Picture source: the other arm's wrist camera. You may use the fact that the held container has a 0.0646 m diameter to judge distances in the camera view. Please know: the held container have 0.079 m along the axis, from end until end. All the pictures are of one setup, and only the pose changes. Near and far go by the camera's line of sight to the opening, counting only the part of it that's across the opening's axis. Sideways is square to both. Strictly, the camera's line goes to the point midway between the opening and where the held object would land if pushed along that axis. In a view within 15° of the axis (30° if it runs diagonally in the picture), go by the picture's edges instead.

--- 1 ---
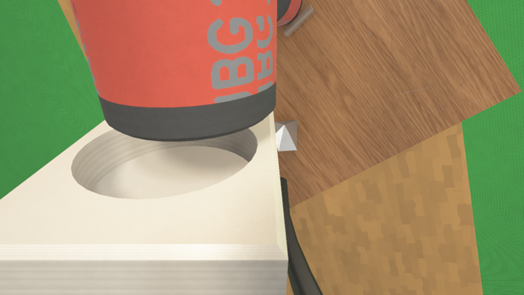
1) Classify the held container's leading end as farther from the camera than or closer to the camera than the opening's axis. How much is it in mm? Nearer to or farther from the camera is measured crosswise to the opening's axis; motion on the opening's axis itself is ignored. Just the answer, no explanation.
Farther, 9.2 mm
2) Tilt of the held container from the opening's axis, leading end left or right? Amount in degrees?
Right, 1°
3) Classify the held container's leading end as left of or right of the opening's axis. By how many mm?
Right, 11.0 mm
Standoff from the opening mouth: 10.6 mm

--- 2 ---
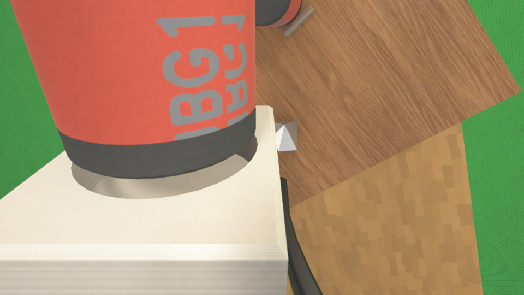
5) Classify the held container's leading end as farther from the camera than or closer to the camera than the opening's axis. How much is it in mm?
0.0 mm
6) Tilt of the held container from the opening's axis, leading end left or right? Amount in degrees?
0°
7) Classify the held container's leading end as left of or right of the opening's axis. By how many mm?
0.0 mm
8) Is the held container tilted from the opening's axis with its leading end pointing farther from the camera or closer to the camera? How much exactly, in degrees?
0°
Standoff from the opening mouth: 4.9 mm

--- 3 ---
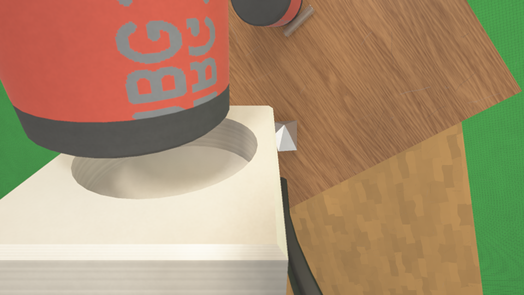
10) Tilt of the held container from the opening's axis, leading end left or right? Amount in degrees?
Left, 1°
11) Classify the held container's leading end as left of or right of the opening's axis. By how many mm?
Left, 8.9 mm
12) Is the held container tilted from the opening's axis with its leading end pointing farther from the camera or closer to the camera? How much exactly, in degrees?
Farther, 5°
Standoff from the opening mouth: 13.9 mm

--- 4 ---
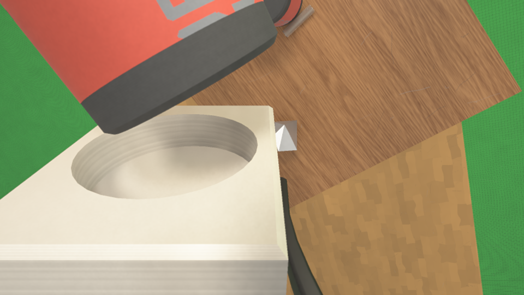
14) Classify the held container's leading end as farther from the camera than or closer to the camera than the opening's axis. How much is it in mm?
Closer, 3.5 mm
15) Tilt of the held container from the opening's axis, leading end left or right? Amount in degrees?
Right, 25°
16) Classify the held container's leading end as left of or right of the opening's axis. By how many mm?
Right, 11.3 mm
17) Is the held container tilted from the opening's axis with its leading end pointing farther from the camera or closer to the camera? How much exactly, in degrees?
Closer, 13°
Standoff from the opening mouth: 23.1 mm

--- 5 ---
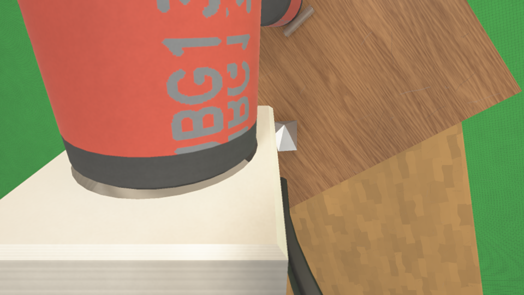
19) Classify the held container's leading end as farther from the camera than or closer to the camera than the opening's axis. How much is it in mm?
0.0 mm
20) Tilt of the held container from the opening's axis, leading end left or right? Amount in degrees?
Left, 2°
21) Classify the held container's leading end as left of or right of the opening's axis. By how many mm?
Left, 0.1 mm
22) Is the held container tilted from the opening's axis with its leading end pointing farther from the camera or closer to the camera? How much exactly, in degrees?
Farther, 1°
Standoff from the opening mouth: 1.4 mm

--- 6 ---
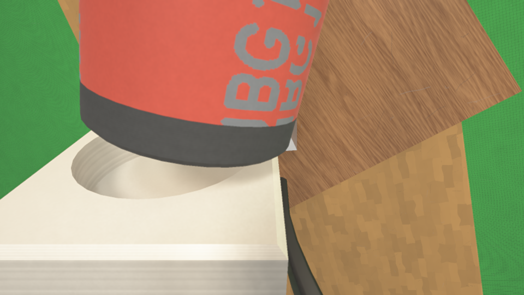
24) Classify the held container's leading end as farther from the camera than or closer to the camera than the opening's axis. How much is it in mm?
Closer, 11.3 mm
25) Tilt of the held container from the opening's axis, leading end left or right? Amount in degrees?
Left, 14°
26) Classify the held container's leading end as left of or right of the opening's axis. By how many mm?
Right, 8.8 mm
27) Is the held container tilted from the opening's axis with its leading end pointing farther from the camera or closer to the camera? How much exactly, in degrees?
Closer, 3°
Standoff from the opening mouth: 11.6 mm

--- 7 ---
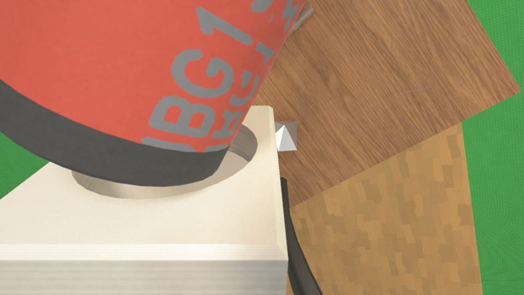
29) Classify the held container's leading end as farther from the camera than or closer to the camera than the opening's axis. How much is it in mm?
Closer, 11.0 mm
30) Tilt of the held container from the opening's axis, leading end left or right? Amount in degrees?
Left, 29°
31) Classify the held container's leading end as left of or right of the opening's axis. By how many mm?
Left, 14.3 mm
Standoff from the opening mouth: 14.9 mm

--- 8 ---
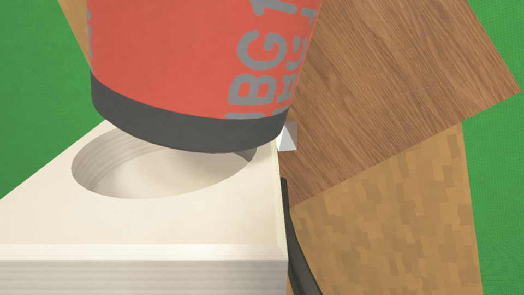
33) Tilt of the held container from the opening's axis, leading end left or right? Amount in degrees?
Left, 13°
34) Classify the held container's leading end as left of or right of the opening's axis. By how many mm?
Right, 10.5 mm
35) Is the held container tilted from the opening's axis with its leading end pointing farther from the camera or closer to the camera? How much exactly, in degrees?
Farther, 5°
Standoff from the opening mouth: 14.3 mm
